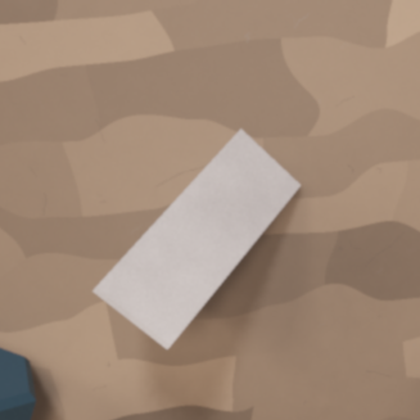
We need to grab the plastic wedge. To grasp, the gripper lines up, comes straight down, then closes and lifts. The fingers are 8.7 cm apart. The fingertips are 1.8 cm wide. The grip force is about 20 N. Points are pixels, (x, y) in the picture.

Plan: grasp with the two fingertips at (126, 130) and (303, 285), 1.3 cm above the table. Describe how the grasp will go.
It's held firmly, and lifts cleanly.
